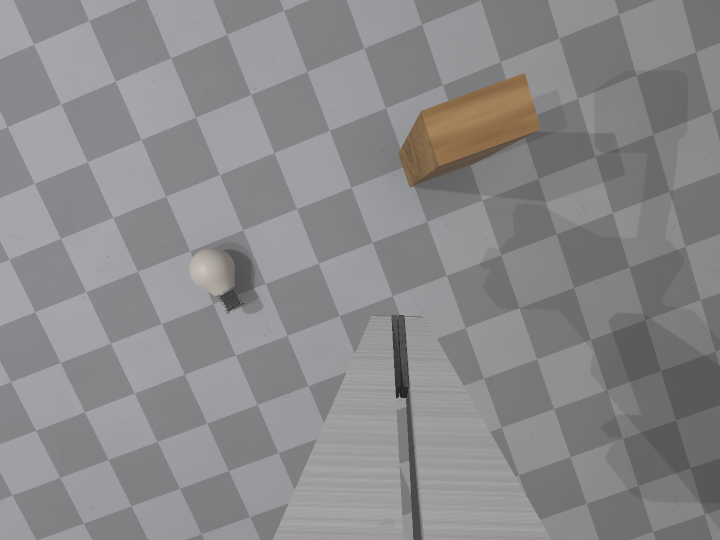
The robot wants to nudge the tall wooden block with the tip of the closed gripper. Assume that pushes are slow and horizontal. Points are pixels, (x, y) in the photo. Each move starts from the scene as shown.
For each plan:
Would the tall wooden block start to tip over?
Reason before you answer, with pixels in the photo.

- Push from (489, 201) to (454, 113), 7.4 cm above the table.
Center of mass: (452, 144)
The push is 7.4 cm up, and the edge of the base is 1.2 cm past the center of mass.
Tipping takes table friction over about 0.2, and most tables have more.
Answer: Yes

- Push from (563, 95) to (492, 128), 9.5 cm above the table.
Center of mass: (452, 144)
The push is 9.5 cm up, and the edge of the base is 2.3 cm past the center of mass.
Tipping takes table friction over about 0.2, and most tables have more.
Answer: Yes
